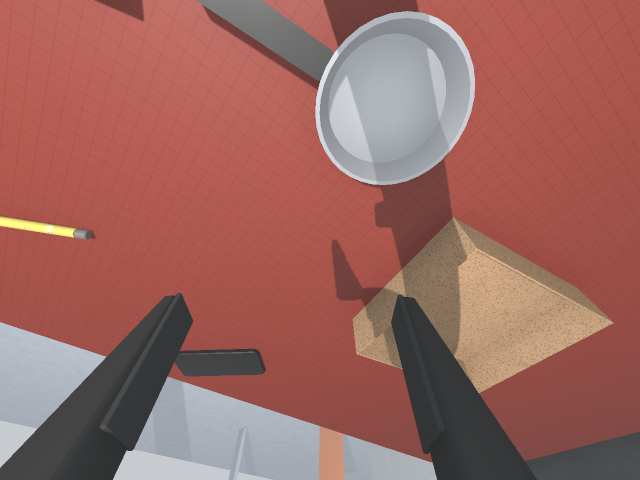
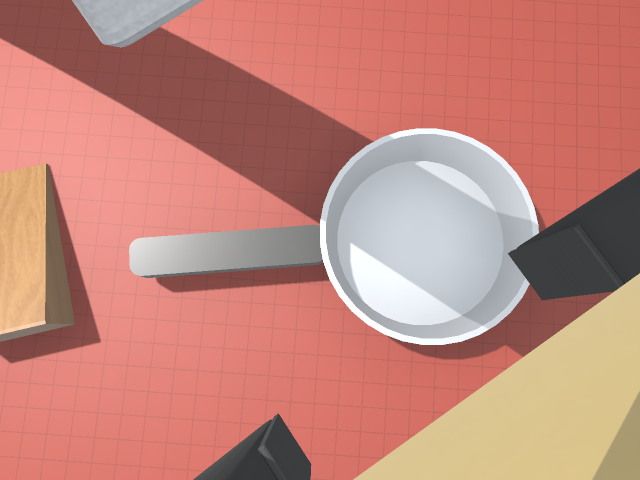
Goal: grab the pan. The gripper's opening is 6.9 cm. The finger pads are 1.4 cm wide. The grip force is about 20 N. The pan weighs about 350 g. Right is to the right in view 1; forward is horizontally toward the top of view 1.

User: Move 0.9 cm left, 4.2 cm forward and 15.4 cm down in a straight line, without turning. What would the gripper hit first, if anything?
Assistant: Nothing
